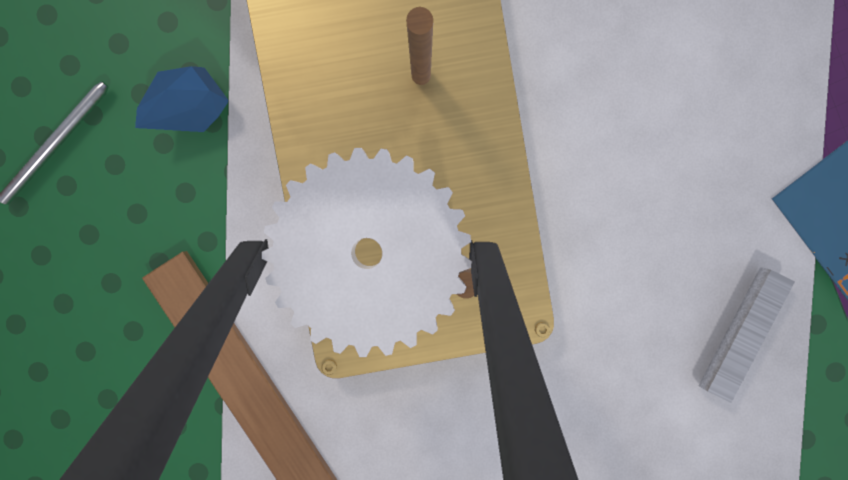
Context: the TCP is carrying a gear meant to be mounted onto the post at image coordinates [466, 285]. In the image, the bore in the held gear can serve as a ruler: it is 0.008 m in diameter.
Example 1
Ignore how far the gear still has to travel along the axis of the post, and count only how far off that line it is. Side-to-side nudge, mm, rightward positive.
26.8 mm
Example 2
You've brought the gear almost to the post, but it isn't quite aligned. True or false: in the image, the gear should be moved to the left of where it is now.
False
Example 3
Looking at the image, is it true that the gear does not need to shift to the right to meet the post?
No
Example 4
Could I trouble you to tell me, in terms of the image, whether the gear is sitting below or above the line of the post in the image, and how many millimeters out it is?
Above, 10.6 mm
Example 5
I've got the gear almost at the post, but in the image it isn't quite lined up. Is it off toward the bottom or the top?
top
